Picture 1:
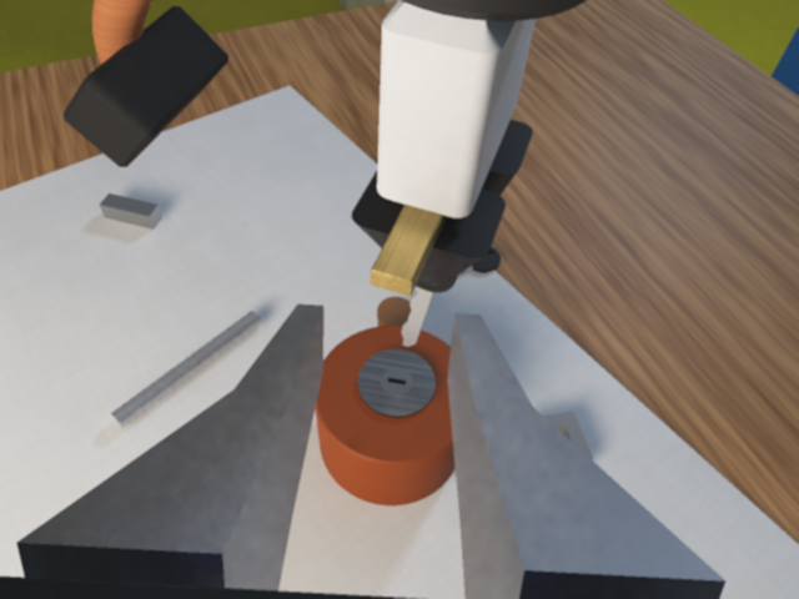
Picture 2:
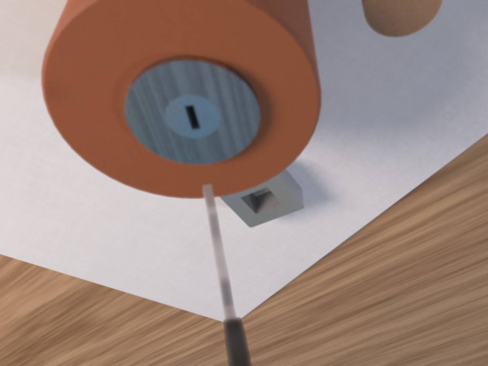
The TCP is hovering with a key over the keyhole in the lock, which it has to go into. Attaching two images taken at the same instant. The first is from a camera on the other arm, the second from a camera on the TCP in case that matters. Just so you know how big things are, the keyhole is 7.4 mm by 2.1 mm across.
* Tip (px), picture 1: (405, 344)
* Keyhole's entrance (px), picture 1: (396, 381)
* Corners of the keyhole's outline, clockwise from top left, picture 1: (388, 377), (406, 380), (405, 385), (387, 381)
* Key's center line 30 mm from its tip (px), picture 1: (424, 288)
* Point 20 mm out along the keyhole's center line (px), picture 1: (398, 353)
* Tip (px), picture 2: (207, 187)
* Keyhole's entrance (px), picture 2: (192, 117)
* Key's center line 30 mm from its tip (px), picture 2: (231, 322)
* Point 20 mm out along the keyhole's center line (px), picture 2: (186, 179)
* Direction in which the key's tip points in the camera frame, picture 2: [-0.18, -0.80, 0.57]
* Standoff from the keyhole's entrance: 21 mm
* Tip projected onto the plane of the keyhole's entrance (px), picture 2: (211, 121)
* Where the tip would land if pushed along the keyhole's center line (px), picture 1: (403, 373)

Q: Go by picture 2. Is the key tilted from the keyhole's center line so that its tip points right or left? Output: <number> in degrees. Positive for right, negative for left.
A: -11

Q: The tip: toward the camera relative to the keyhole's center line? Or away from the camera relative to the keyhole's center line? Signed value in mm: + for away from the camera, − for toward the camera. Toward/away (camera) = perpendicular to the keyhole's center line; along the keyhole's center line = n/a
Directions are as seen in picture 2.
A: 1

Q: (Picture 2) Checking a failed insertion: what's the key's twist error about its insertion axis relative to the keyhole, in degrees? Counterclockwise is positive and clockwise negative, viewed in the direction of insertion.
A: -10°

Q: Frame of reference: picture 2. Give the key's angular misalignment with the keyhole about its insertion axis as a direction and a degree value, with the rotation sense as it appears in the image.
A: clockwise 10 deg

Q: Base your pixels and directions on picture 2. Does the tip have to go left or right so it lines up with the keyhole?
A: Left

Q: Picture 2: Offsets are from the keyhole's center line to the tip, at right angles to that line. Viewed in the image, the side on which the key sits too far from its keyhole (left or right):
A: Right

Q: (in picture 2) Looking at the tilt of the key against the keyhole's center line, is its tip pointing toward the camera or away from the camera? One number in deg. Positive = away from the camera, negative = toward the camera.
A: -5

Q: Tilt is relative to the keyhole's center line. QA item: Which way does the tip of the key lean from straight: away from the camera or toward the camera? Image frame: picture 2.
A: The tip leans 5° toward the camera.

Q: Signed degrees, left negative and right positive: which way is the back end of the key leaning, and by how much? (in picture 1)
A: +9°

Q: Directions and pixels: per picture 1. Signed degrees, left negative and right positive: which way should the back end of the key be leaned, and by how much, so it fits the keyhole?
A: -9°
